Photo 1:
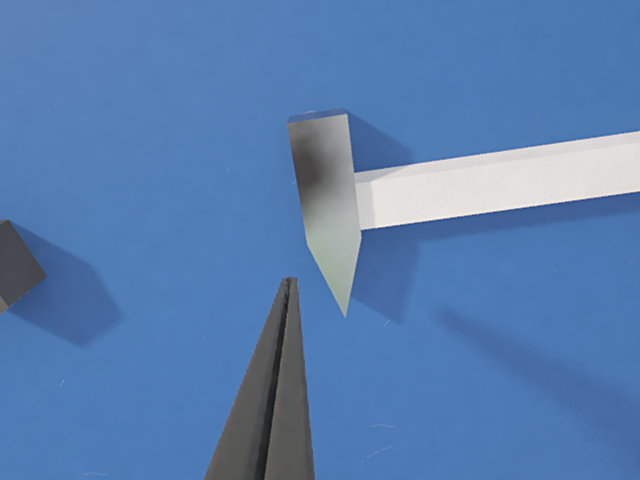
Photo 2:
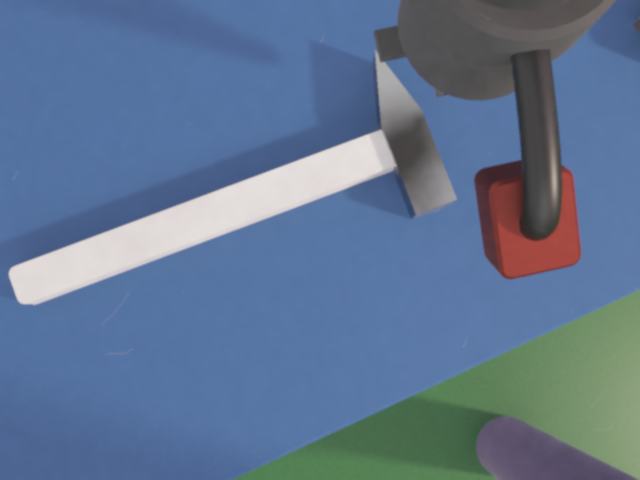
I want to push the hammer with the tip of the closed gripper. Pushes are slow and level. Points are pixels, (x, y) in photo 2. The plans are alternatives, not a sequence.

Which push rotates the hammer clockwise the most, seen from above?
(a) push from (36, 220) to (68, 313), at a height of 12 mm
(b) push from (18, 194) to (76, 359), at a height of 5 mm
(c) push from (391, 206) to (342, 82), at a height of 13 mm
(c)

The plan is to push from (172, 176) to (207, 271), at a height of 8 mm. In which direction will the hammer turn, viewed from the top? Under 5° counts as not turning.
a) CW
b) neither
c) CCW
c

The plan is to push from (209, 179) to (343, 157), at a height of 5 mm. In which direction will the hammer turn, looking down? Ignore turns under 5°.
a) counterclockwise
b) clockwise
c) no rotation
a
